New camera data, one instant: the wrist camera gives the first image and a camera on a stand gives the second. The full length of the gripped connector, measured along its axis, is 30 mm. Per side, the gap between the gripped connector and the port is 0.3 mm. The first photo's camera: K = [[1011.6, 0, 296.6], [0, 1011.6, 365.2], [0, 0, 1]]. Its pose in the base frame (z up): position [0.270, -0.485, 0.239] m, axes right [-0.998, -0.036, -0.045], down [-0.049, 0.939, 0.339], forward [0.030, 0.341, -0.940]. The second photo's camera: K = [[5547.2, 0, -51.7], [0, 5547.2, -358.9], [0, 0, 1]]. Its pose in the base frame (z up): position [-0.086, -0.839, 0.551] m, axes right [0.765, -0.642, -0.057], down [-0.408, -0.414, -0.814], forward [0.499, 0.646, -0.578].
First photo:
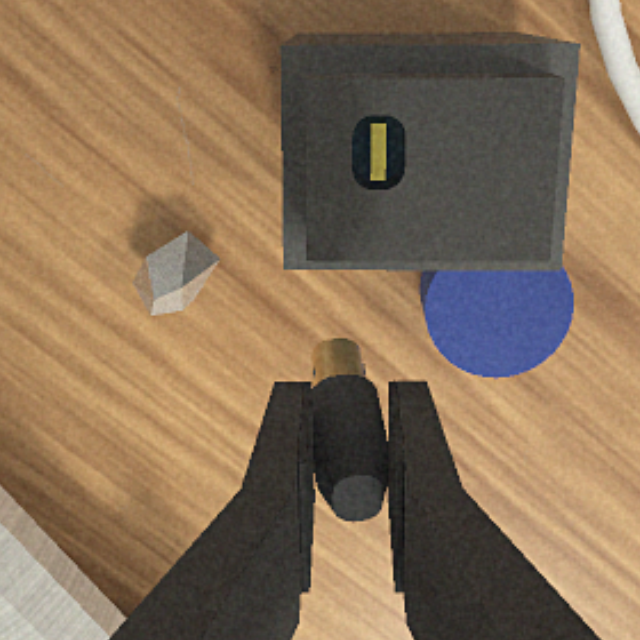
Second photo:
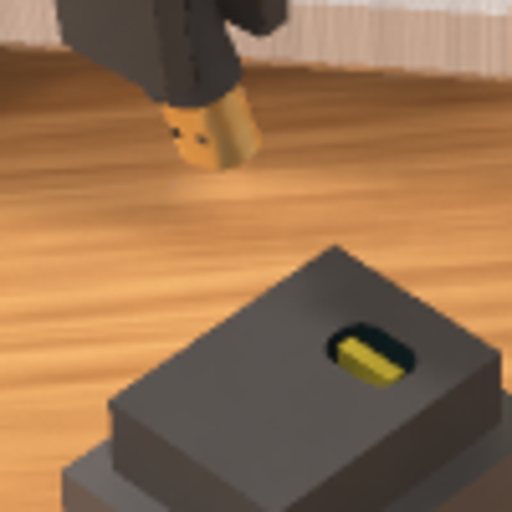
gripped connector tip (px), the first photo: (335,365)
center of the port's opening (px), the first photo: (378,153)
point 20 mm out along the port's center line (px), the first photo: (383,173)
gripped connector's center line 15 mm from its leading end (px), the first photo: (346,427)
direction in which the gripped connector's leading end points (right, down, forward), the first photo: [-0.07, -0.62, 0.78]
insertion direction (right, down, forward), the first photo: [0.04, -0.34, 0.94]
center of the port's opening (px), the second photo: (370,354)
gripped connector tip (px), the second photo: (222,149)
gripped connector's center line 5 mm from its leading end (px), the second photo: (209,118)
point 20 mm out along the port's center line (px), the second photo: (368,234)
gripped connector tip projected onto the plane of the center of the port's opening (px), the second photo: (224,210)
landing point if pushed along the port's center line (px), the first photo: (336,345)
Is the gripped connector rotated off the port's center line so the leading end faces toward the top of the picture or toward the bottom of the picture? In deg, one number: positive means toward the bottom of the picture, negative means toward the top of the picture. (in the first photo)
-19
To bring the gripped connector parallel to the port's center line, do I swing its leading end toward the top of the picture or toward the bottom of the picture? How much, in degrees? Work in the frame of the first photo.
19 degrees down
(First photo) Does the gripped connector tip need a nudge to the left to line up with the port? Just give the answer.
no
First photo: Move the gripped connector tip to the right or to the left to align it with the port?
right
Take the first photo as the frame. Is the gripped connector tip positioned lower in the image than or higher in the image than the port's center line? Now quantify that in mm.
32 mm lower
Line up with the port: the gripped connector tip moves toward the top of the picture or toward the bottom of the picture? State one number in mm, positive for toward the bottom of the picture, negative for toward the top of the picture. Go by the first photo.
-32
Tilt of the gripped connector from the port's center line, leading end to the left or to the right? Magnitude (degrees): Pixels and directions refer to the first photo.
7 degrees left
